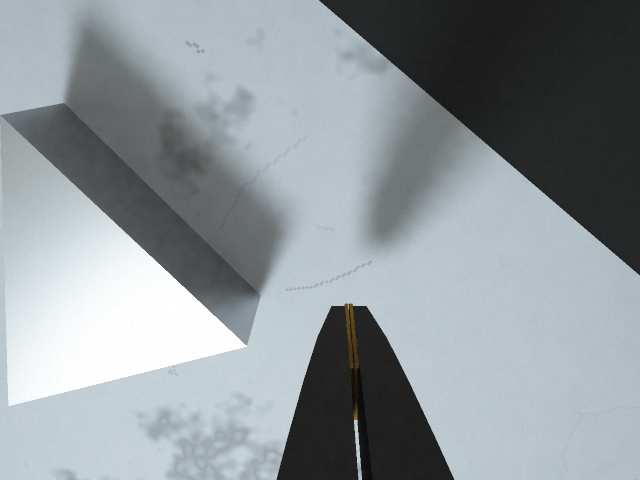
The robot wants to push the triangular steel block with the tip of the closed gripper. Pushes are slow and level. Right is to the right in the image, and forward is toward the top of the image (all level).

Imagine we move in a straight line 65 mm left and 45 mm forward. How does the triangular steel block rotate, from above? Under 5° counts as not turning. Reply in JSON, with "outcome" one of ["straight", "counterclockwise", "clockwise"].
{"outcome": "counterclockwise"}
